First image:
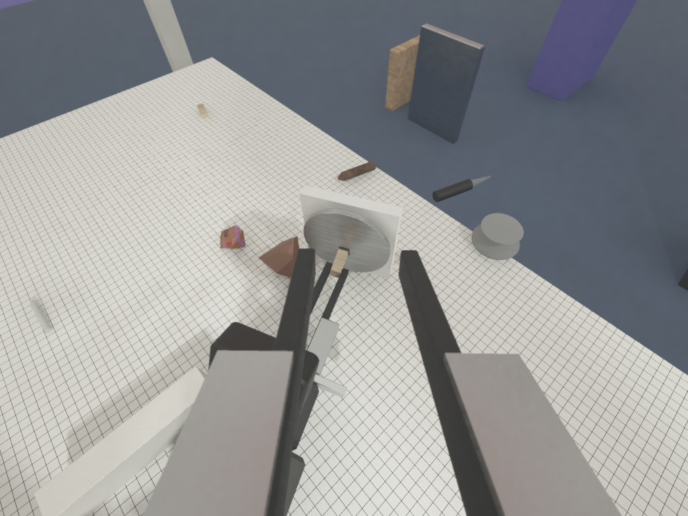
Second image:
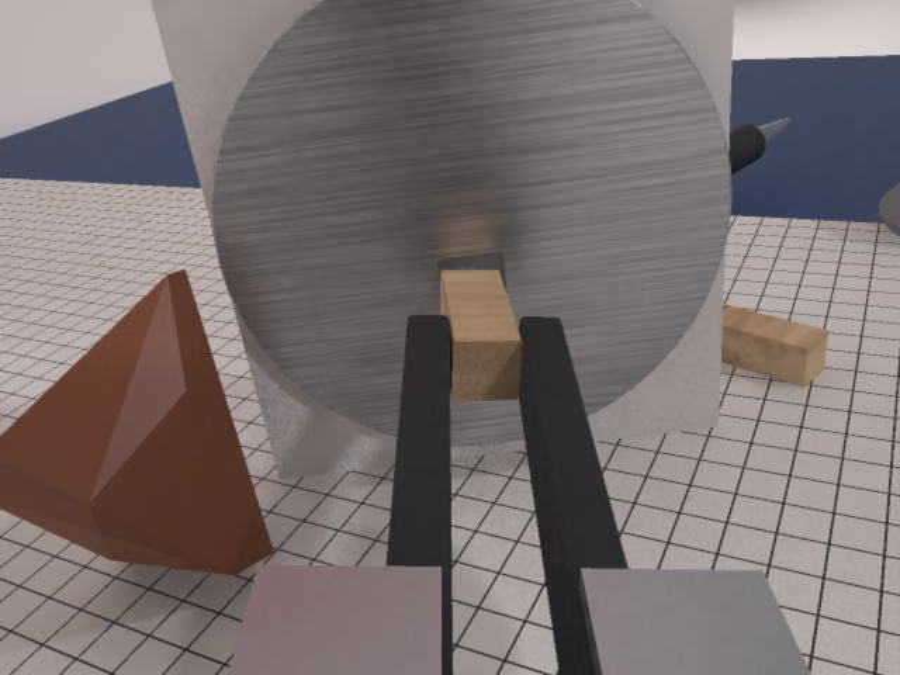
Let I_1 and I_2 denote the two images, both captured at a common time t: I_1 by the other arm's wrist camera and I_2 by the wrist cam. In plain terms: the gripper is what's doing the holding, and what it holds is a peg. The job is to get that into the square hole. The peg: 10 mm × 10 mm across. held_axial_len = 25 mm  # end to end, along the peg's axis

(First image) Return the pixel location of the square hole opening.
(344, 250)
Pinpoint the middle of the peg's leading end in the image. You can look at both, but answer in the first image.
(342, 252)
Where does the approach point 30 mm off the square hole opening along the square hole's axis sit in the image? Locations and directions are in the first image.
(334, 275)
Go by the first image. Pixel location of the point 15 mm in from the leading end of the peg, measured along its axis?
(338, 265)
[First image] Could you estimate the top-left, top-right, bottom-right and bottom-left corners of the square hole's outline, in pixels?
(338, 246), (349, 248), (349, 255), (338, 252)
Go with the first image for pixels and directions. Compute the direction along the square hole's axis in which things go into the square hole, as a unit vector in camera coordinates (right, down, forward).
[0.32, -0.78, 0.54]
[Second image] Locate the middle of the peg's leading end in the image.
(469, 296)
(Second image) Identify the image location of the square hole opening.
(473, 285)
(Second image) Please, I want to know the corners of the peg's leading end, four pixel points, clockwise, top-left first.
(440, 270), (499, 269), (496, 322), (439, 323)
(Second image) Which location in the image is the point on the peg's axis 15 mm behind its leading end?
(478, 337)
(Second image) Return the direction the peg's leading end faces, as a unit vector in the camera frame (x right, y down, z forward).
[-0.08, -0.47, 0.88]
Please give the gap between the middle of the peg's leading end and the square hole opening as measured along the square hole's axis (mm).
2.1
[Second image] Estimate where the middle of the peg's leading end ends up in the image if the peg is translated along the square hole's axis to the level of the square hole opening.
(468, 291)
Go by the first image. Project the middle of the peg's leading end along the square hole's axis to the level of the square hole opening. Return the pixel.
(343, 251)
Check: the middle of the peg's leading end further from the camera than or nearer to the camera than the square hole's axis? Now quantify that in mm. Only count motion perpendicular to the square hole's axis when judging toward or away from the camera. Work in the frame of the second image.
1.1 mm further
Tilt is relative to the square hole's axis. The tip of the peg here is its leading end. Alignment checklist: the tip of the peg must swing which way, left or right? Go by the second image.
right
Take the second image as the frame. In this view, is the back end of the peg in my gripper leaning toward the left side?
No
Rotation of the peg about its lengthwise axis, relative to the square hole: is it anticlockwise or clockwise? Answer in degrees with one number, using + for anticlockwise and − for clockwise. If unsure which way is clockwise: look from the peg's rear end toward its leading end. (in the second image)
-8
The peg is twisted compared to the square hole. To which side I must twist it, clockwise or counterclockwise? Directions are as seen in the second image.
Counterclockwise
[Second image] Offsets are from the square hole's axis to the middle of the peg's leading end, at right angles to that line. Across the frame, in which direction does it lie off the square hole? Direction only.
left
